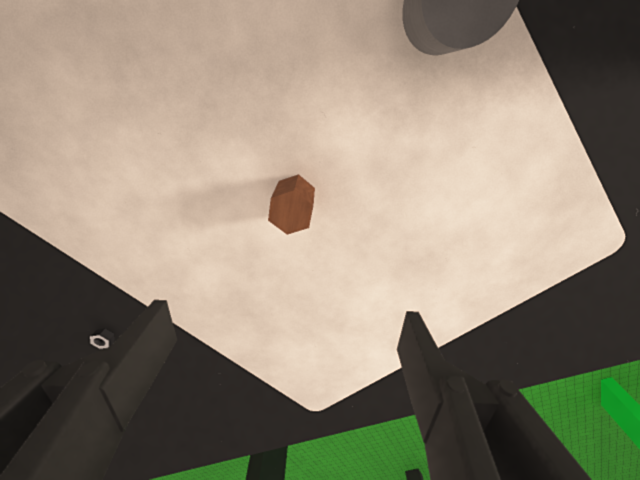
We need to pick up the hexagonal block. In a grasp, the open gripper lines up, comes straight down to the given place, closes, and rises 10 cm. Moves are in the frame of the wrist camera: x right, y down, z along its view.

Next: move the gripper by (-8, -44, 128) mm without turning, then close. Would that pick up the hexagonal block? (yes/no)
no
